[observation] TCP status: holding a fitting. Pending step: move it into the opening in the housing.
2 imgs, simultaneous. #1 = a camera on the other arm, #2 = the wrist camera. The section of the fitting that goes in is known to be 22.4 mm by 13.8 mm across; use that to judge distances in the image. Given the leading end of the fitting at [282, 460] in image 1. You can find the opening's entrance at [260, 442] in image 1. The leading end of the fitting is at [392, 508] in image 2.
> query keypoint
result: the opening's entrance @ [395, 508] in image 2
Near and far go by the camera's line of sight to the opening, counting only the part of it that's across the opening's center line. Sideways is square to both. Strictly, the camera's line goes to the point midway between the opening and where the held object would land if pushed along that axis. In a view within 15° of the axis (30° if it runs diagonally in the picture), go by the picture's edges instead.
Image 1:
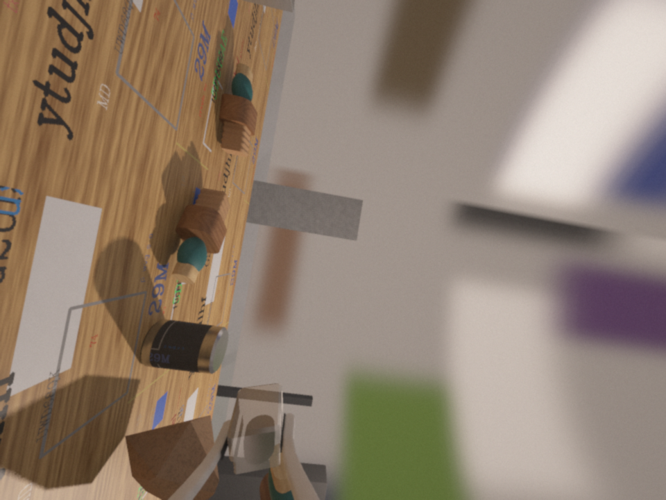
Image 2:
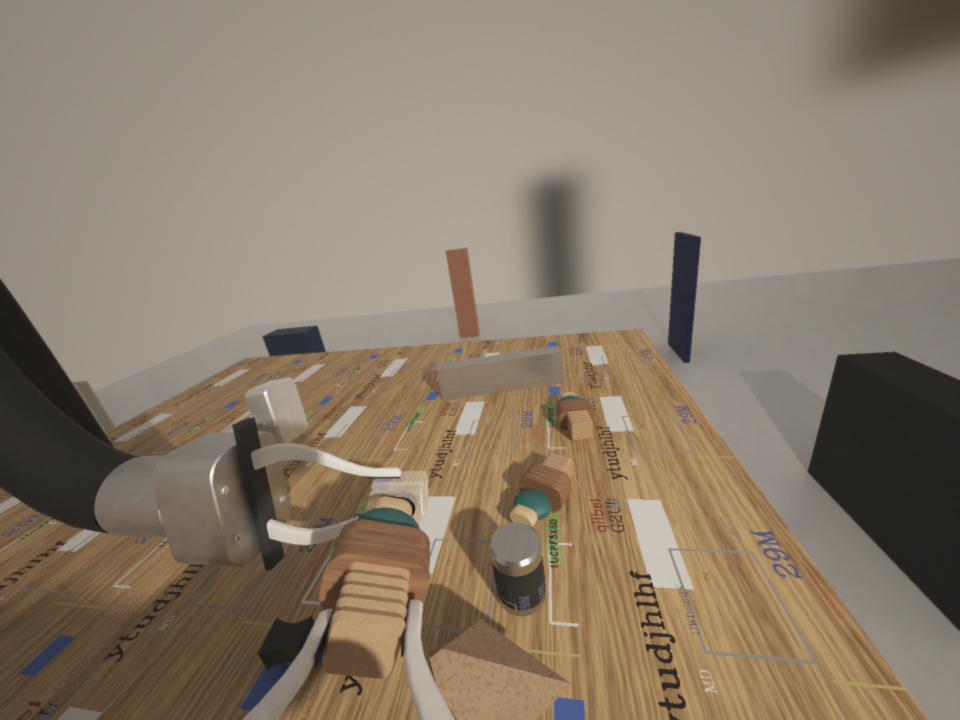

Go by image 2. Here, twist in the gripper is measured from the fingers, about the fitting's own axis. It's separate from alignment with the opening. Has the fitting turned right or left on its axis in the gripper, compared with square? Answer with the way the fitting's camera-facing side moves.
Right
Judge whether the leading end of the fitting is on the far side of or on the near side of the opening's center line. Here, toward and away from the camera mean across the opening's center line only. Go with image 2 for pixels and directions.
Near side
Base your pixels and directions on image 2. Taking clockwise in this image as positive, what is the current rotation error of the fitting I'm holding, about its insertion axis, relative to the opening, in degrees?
+16°
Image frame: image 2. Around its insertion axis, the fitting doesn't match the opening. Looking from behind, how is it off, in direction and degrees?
Clockwise by 16°
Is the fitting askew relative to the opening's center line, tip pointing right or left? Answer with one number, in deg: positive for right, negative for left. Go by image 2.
-5
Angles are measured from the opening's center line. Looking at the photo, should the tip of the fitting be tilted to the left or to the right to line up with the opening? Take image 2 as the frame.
To the right.
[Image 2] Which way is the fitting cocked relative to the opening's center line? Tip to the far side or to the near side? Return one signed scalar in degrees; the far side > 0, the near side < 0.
4
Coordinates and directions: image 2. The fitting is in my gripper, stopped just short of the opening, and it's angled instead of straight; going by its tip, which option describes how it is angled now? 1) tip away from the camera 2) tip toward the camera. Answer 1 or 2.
1
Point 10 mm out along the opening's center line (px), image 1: [261, 458]
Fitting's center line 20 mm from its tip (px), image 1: [285, 483]
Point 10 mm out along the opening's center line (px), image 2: [391, 519]
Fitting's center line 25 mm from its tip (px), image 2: [385, 537]
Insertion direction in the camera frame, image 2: [-0.01, -0.20, 0.98]
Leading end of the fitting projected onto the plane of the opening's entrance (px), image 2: [398, 491]
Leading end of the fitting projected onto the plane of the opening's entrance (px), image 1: [281, 435]
